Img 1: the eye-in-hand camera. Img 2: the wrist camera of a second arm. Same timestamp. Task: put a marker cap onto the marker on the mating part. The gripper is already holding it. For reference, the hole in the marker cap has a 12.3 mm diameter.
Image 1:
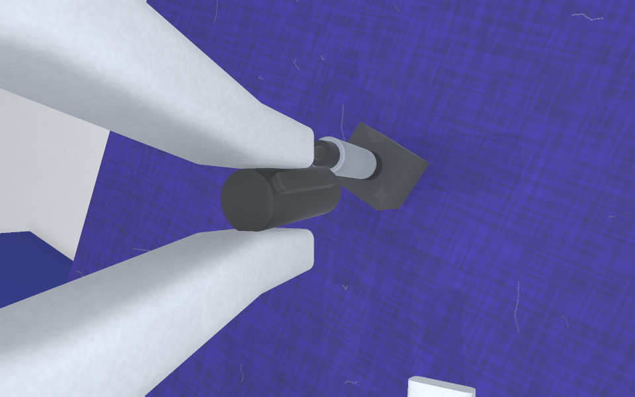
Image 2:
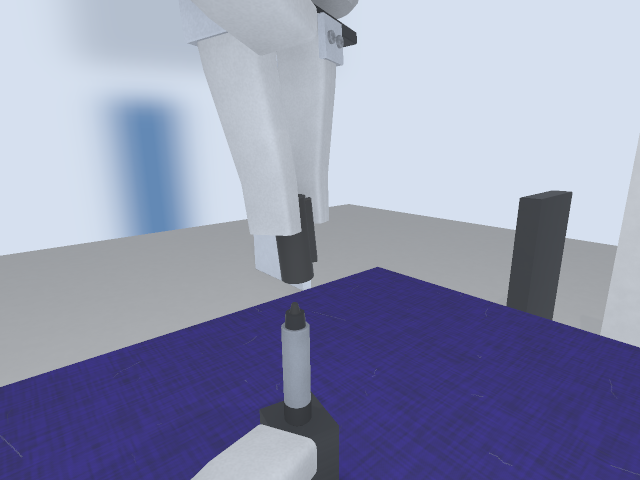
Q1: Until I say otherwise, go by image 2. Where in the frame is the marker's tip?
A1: [294, 303]

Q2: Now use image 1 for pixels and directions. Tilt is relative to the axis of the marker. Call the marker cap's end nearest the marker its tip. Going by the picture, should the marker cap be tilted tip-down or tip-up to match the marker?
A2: tip-down

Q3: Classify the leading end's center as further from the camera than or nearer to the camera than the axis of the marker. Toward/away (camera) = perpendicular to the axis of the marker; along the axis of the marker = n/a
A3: nearer

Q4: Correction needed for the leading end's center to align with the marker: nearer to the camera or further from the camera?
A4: further

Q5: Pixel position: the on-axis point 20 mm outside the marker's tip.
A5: [287, 145]

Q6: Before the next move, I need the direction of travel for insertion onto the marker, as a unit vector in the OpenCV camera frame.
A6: [0.40, 0.00, 0.92]

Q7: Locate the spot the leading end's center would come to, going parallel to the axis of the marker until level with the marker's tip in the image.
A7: [342, 191]

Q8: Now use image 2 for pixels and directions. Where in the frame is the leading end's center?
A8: [297, 277]

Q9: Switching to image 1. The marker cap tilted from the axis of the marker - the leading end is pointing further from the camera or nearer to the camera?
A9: nearer

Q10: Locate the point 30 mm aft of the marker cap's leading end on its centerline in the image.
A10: [262, 198]

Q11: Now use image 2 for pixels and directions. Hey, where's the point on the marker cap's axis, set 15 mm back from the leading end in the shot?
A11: [293, 245]

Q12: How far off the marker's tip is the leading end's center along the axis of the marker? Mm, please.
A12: 20.0 mm

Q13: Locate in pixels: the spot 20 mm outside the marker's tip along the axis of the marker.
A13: [293, 265]

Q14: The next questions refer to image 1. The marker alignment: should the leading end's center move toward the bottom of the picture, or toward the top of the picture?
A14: up

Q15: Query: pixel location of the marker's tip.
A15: [313, 151]

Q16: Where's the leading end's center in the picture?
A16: [319, 190]

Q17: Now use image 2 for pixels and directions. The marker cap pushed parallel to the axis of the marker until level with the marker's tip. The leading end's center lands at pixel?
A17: [298, 319]
